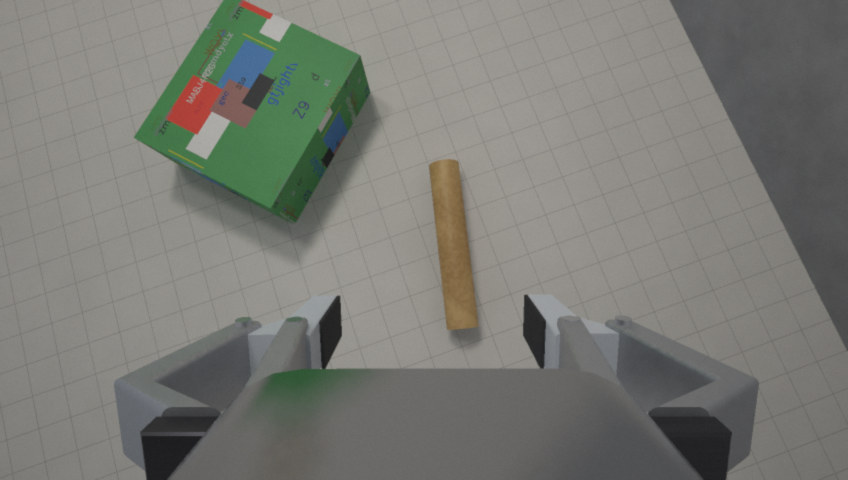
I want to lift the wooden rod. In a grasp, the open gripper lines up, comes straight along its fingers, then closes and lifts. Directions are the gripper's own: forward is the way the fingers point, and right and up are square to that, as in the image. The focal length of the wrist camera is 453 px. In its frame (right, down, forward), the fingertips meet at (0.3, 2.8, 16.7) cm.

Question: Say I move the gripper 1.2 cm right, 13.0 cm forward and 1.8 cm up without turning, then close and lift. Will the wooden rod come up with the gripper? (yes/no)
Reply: yes

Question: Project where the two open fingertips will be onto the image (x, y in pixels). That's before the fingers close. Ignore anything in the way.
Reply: (397, 219) and (501, 219)

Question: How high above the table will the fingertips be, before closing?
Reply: 0.9 cm
